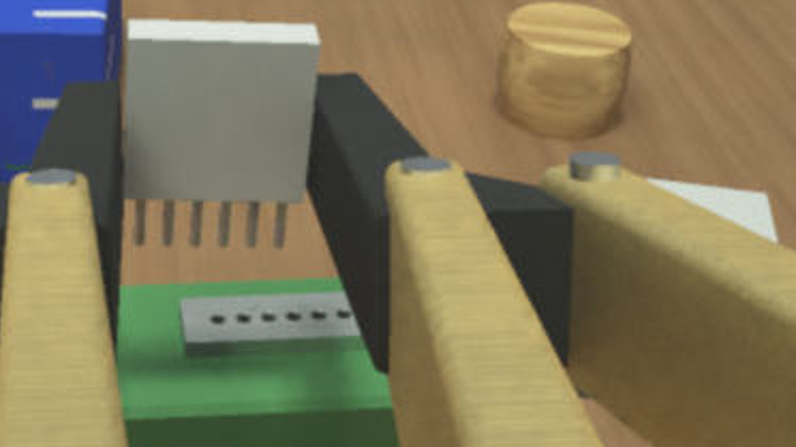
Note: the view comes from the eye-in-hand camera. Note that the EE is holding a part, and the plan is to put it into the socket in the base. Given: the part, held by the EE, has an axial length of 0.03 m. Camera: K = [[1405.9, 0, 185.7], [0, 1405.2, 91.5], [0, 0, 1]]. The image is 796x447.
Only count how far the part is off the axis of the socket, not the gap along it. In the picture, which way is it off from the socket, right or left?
left

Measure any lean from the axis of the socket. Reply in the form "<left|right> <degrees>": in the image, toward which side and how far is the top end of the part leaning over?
right 2.0

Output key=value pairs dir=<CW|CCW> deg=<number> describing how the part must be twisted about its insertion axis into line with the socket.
dir=CCW deg=2.7

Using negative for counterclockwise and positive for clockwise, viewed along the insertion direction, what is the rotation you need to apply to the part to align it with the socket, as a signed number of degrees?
-2.7°

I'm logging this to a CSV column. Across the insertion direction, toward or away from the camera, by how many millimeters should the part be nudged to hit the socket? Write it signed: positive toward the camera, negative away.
-10.6
